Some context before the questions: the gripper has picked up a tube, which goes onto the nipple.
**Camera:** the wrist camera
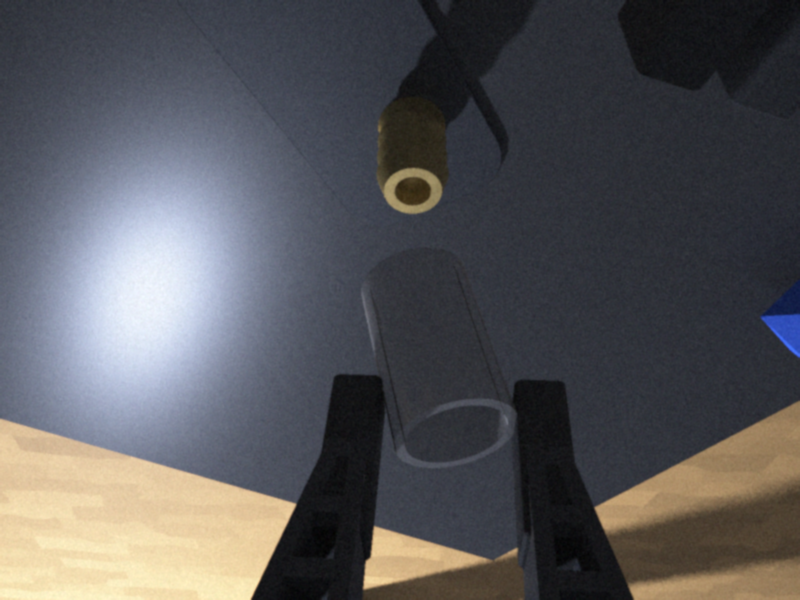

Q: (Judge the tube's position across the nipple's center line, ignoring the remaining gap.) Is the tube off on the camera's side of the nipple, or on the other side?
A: the camera's side

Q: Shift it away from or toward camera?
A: Away

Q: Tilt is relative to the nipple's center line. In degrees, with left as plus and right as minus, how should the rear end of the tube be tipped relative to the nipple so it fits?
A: +11°

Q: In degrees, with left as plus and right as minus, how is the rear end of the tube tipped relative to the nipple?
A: -11°
